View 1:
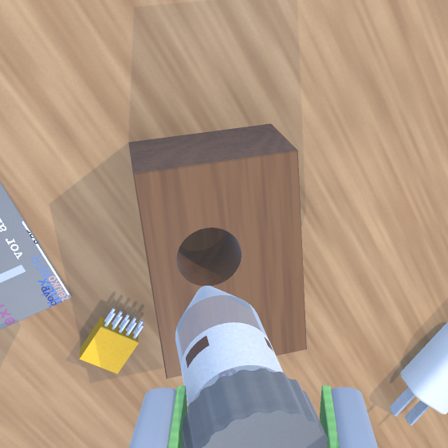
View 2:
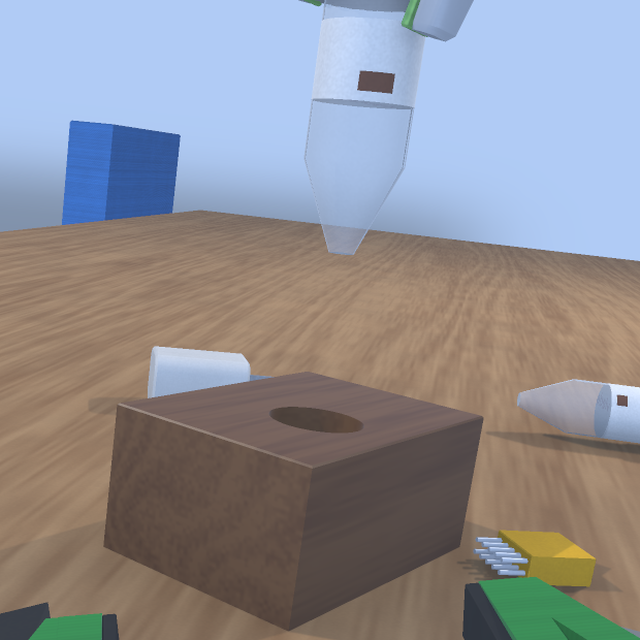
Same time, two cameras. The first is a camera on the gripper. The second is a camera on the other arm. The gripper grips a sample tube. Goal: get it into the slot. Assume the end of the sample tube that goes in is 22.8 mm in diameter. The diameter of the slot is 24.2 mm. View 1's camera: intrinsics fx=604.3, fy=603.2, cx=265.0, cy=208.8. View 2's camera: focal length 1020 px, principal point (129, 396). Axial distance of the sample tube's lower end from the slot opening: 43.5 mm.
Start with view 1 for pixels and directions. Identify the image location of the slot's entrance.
(209, 257)
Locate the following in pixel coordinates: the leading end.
(206, 293)
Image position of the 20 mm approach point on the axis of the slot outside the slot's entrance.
(218, 283)
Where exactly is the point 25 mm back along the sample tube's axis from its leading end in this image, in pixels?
(221, 342)
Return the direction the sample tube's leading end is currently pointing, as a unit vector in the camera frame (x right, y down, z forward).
[-0.24, -0.38, 0.89]
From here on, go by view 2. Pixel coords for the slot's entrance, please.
(316, 419)
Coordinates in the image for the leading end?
(341, 253)
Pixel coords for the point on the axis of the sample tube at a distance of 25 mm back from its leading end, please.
(356, 143)
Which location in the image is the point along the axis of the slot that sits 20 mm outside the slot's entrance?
(327, 342)
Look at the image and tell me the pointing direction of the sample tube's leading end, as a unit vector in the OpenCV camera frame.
[-0.09, 0.97, 0.24]
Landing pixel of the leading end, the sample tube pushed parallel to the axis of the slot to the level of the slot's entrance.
(314, 432)
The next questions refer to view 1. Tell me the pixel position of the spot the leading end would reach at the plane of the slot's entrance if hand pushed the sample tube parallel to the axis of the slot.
(187, 233)
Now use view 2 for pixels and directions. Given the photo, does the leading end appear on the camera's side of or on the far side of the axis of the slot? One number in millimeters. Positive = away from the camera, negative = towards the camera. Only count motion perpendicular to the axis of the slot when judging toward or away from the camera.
-13.1
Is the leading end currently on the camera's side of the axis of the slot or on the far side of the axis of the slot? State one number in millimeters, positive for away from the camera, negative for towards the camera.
-13.1
